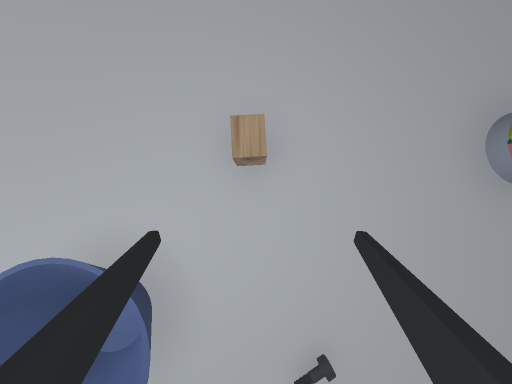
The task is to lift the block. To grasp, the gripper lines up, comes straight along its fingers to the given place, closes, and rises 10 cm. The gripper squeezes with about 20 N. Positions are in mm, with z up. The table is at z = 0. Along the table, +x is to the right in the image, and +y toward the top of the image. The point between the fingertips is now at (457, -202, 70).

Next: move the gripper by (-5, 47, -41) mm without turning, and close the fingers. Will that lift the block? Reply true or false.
false

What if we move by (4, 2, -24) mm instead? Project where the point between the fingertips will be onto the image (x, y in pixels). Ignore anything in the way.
(263, 226)

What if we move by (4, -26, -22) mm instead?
(263, 273)

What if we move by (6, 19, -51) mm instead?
(265, 200)
